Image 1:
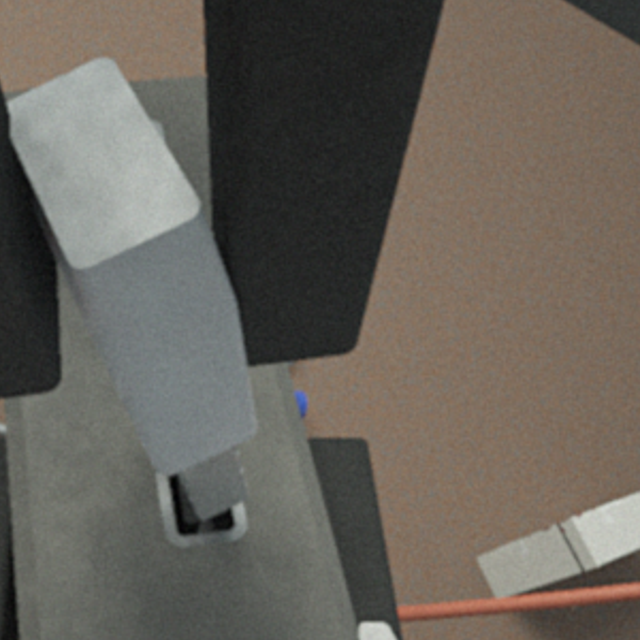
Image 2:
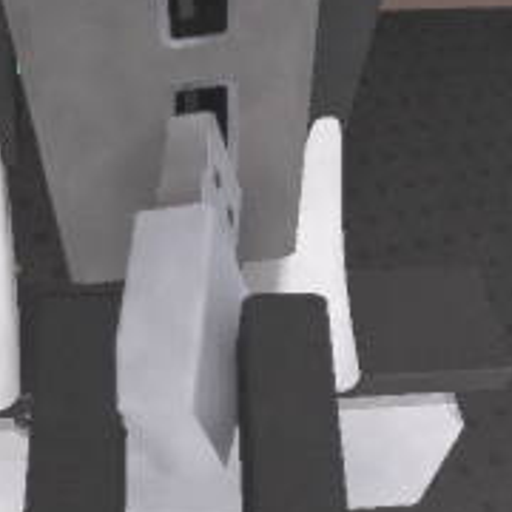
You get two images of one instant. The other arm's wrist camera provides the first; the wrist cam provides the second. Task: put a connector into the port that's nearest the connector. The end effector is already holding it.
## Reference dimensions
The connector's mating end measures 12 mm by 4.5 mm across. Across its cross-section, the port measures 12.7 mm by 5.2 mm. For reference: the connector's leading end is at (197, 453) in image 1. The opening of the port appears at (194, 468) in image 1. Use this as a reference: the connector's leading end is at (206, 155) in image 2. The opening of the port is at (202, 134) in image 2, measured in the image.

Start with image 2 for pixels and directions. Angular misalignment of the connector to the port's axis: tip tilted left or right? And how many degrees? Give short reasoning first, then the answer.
Tip at (206, 155)
30 mm back along its center line: (175, 424)
If it were straight, that would be at (256, 422)
The difference has a component of 79.2 px left
At about 11.85 px/mm, that's 79.2 / 11.85 = 6.7 mm
Its back end leans asin(6.7 / 30) = 13° that way, so its tip points right
Final answer: right, 13°

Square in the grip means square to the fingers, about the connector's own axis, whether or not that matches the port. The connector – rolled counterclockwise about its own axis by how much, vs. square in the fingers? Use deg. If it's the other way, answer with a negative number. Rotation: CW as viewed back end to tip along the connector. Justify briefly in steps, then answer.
Across its tip, its midline runs from (184, 158) to (228, 152)
Square in the fingers, that would run from (184, 153) to (229, 157)
So it's rolled about 17° counterclockwise
Final answer: 17

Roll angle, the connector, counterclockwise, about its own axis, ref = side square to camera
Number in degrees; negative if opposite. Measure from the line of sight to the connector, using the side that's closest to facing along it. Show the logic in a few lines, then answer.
Across its tip, its midline runs from (184, 158) to (228, 152)
Square to the camera, that would run from (184, 153) to (228, 158)
So it's rolled about 19° counterclockwise
Final answer: 19

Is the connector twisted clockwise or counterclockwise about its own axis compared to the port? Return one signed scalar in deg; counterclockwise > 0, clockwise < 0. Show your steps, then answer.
Across its tip, its midline runs from (184, 158) to (228, 152)
Matched to the port, that would run from (184, 154) to (229, 156)
So it's rolled about 14° counterclockwise
Final answer: 14

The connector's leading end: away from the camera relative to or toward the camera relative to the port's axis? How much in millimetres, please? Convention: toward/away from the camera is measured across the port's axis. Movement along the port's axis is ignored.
0.0 mm
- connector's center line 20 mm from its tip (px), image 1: (146, 309)
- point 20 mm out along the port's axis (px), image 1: (215, 327)
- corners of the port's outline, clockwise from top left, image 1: (155, 411), (211, 404), (237, 530), (177, 537)
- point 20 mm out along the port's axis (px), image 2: (233, 297)
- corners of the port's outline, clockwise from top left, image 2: (173, 91), (227, 84), (228, 172), (180, 179)
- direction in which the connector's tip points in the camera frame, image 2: [0.10, -0.86, 0.49]
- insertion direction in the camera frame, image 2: [-0.12, -0.86, 0.50]
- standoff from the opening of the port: 2.8 mm
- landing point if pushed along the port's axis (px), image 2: (202, 134)
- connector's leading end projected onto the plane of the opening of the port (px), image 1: (194, 468)

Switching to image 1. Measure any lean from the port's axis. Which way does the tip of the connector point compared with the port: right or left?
Right

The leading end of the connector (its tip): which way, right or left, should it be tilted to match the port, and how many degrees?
Left, 13°
